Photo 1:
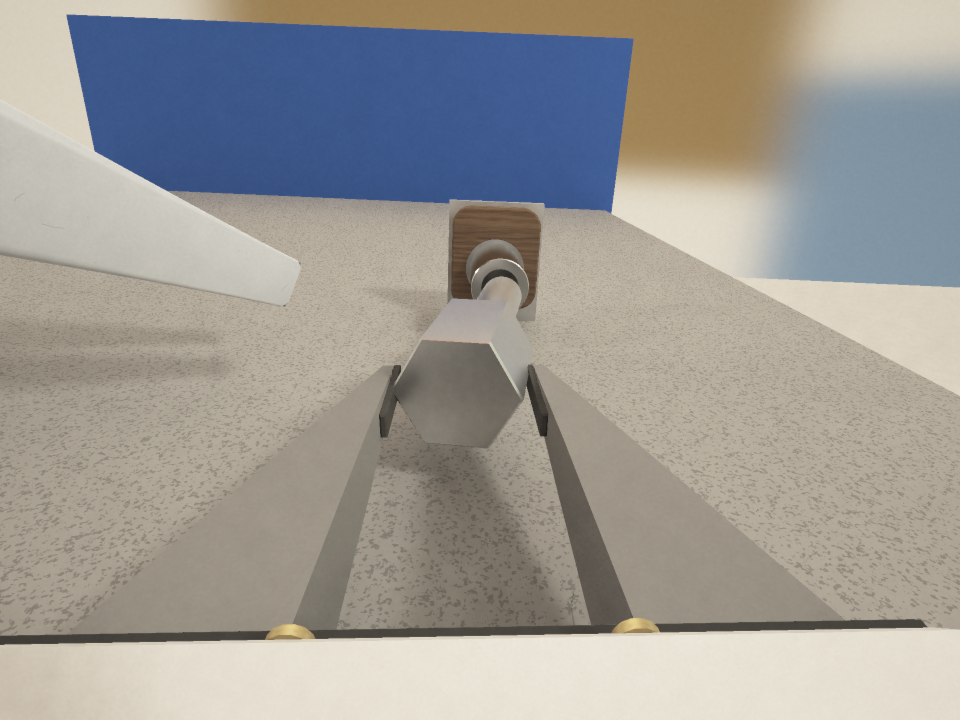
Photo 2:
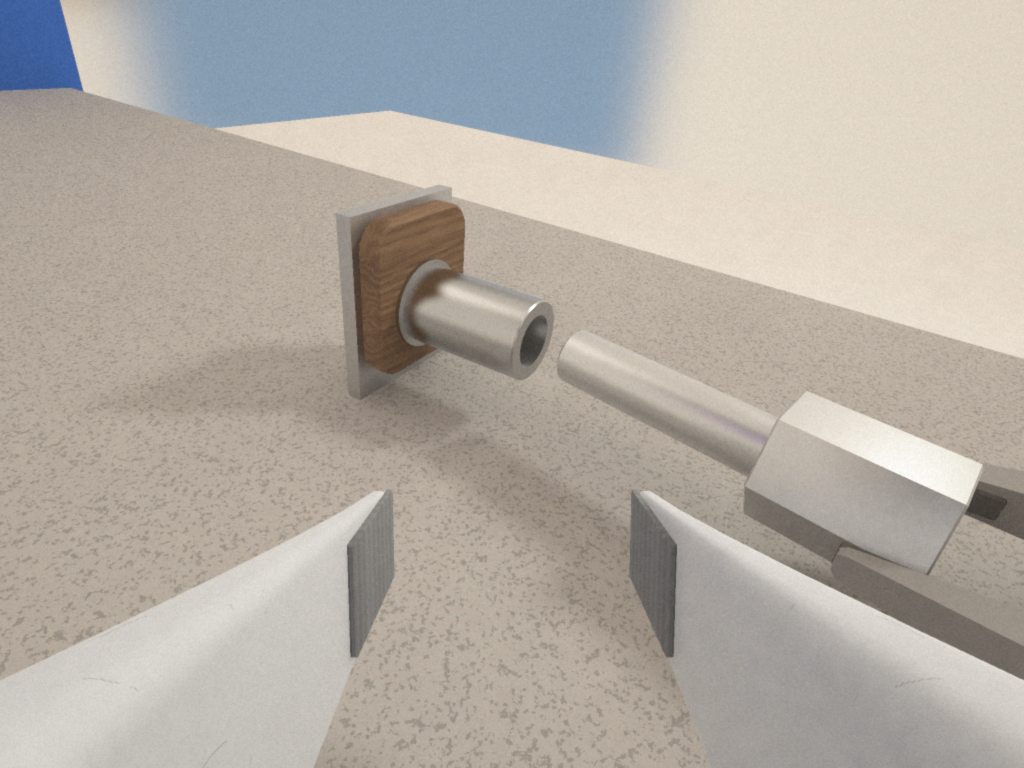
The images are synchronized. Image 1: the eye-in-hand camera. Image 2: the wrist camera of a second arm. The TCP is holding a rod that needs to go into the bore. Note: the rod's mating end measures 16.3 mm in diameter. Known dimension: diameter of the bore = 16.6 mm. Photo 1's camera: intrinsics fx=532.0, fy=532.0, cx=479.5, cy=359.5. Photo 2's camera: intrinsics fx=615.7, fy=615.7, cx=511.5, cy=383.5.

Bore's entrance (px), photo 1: (499, 287)
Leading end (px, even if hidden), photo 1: (502, 295)
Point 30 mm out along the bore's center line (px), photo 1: (504, 306)
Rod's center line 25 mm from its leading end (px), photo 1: (494, 312)
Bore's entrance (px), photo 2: (533, 341)
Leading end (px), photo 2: (572, 354)
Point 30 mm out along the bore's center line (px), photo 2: (624, 373)
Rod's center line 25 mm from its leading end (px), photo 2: (644, 389)
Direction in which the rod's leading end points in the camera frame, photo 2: [-0.74, -0.41, 0.54]
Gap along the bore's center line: 13.1 mm
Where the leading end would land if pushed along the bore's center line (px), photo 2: (534, 341)
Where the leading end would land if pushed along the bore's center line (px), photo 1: (500, 287)
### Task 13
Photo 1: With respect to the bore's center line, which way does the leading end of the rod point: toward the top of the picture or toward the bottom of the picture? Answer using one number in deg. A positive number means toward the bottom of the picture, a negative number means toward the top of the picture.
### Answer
0
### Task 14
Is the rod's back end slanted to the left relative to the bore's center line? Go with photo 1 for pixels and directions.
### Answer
Yes
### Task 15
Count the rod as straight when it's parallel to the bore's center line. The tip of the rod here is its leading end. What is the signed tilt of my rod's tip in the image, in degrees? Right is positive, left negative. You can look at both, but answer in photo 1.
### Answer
10°
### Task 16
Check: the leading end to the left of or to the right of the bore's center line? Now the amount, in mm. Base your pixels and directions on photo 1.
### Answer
0.1 mm right
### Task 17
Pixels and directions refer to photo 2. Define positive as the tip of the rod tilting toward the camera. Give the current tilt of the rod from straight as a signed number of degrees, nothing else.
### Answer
-9
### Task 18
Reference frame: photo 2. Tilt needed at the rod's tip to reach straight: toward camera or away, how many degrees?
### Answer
Toward, 9°
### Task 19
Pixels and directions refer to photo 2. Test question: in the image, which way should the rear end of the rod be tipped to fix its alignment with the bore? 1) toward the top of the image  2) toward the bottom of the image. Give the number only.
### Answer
1
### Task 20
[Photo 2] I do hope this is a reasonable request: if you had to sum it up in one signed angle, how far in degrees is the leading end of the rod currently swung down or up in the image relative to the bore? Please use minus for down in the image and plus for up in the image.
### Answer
+6°
